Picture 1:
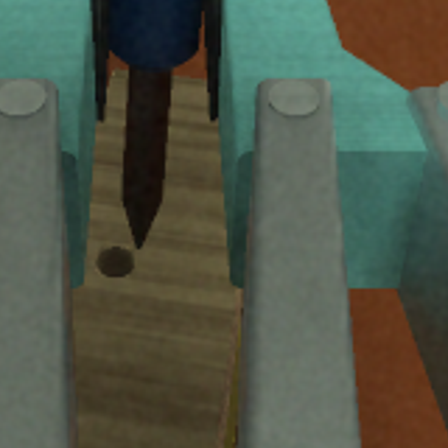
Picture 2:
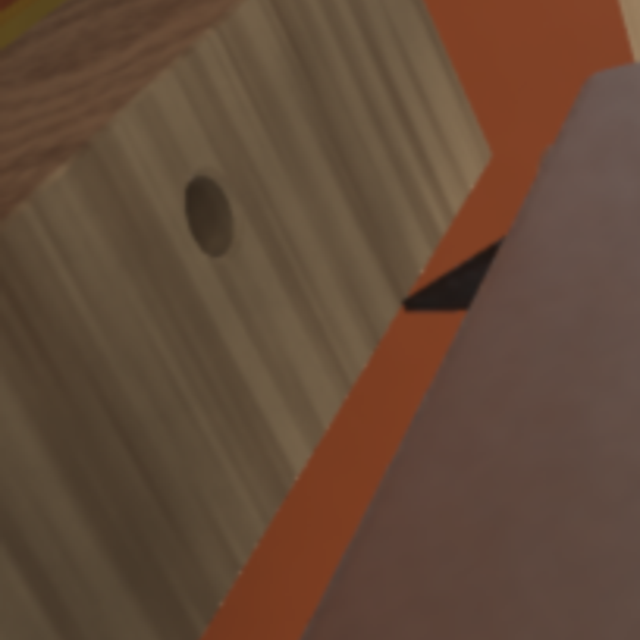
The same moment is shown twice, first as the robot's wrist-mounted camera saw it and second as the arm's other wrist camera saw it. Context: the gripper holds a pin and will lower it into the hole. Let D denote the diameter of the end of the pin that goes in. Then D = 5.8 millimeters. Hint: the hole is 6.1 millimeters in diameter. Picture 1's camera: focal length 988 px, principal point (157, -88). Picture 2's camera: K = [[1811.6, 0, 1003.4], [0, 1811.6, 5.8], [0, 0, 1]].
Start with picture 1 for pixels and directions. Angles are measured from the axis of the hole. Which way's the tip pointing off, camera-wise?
Toward the camera.
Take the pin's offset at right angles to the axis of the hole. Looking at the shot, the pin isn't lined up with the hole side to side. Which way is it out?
Right
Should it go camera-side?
No.
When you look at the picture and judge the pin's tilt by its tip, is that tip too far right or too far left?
The tip is too far left.
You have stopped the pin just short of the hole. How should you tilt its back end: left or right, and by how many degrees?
Left, 3.8°
